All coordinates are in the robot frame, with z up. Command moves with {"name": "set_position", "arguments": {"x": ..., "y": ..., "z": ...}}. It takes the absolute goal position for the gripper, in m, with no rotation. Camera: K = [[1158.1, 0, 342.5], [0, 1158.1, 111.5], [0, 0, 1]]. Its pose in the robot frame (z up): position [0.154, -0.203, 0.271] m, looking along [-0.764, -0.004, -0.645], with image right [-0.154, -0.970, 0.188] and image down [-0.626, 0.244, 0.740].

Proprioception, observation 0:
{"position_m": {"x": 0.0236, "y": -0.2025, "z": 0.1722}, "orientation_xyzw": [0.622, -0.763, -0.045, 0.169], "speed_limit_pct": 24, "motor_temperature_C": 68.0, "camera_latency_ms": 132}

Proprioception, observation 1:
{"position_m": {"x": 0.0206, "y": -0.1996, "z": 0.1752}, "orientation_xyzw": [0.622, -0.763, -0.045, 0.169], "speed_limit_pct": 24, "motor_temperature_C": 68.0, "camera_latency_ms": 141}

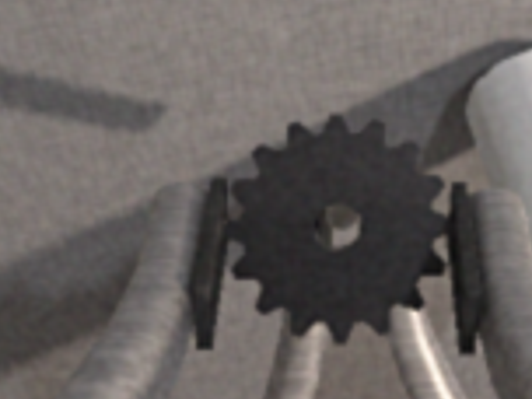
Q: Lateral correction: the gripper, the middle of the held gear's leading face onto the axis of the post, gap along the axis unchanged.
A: {"name": "set_position", "arguments": {"x": 0.0198, "y": -0.2001, "z": 0.1761}}
